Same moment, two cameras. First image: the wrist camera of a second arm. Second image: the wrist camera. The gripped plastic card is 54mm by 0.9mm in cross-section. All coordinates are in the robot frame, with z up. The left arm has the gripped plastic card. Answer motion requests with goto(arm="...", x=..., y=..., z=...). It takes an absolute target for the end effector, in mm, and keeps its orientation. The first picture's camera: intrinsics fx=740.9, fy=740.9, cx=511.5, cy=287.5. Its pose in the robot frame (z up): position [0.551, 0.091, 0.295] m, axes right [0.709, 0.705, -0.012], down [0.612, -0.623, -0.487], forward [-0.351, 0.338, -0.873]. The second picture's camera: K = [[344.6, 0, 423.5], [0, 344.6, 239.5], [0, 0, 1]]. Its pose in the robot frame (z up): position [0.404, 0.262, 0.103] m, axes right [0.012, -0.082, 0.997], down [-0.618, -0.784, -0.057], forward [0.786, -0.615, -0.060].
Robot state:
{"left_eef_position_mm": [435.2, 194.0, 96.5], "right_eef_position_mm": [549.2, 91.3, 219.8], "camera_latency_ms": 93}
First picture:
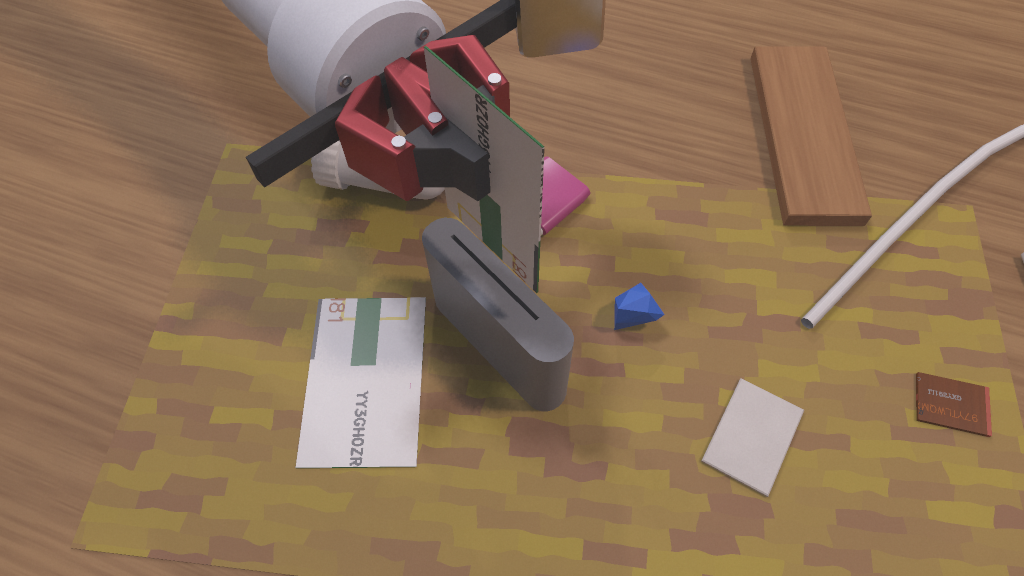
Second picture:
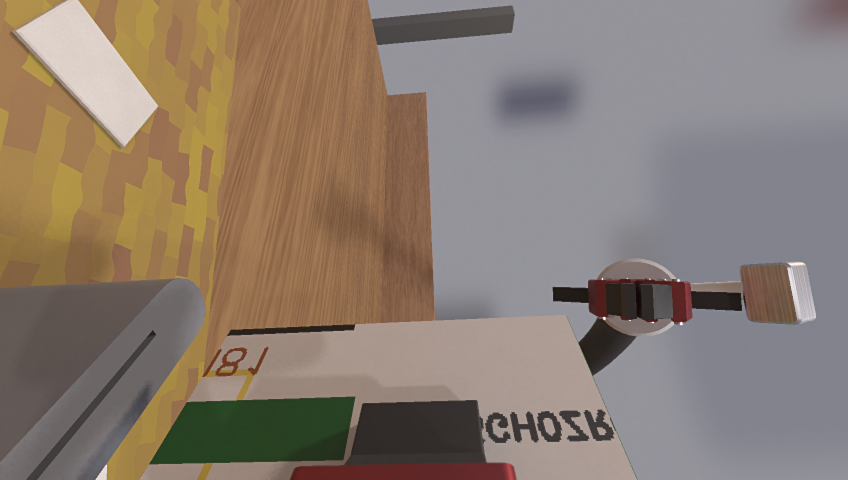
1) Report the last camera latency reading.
93 ms
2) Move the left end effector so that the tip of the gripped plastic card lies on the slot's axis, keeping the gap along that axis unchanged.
goto(arm="left", x=435.3, y=194.0, z=96.5)
